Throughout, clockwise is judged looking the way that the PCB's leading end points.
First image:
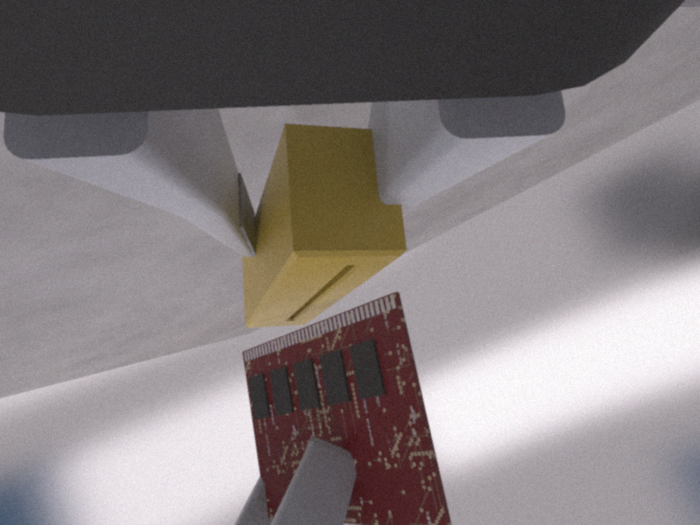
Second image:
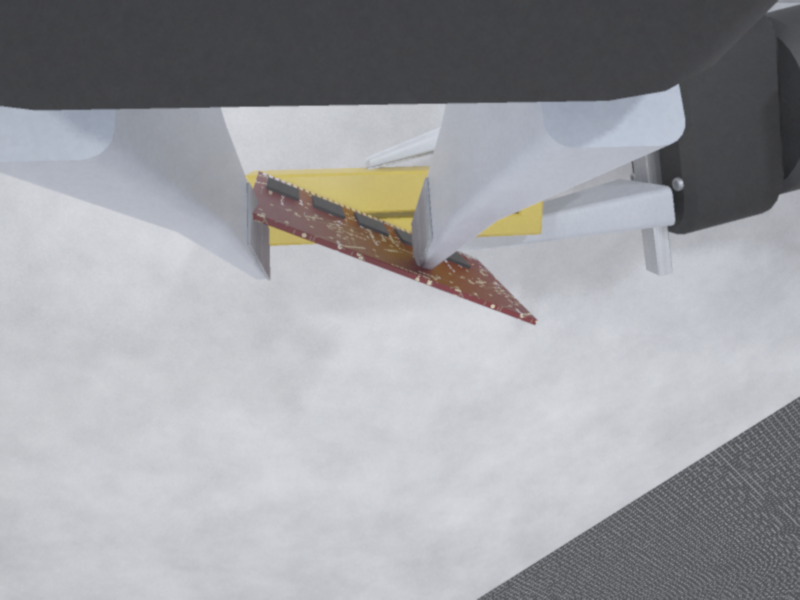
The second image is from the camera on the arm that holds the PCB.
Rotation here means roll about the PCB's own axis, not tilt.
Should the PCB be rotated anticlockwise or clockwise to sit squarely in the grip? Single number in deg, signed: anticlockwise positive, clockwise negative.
+25
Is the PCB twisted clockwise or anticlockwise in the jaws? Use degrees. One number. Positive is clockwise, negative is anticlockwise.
+25
